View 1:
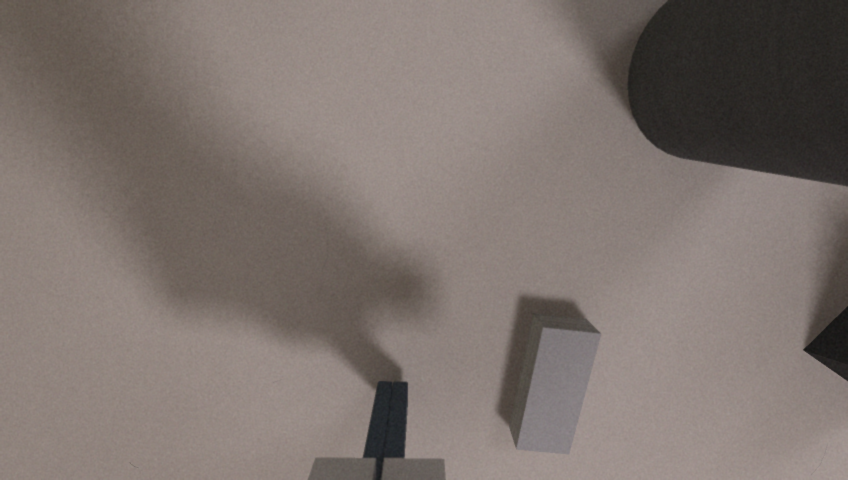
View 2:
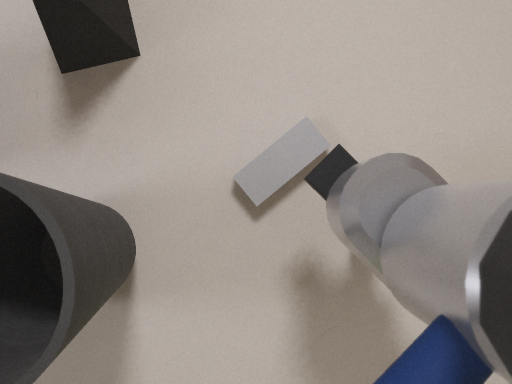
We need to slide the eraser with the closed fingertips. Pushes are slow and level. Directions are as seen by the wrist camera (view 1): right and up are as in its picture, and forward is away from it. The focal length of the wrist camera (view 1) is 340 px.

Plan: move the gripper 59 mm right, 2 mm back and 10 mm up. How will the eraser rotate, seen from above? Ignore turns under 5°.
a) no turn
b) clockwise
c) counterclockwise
b
